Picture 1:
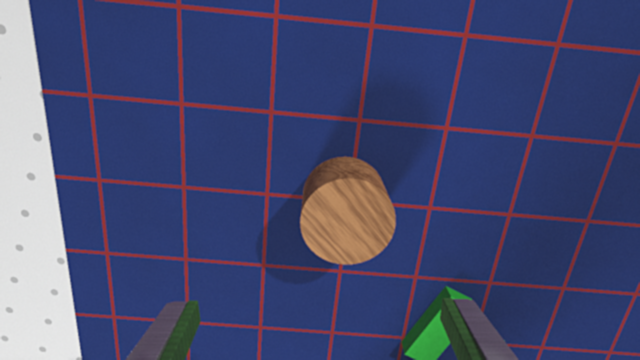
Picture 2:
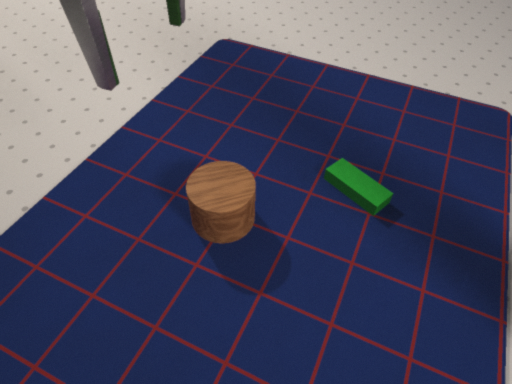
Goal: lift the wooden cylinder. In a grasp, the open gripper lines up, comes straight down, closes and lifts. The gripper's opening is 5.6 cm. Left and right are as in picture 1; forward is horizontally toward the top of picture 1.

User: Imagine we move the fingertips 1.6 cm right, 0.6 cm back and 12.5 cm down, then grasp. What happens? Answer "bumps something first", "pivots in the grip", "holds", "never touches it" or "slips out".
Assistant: slips out

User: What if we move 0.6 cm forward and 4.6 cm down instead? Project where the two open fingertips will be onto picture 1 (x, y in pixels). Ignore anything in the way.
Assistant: [236, 205] and [402, 203]

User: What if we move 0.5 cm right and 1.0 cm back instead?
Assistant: [225, 344] and [456, 342]
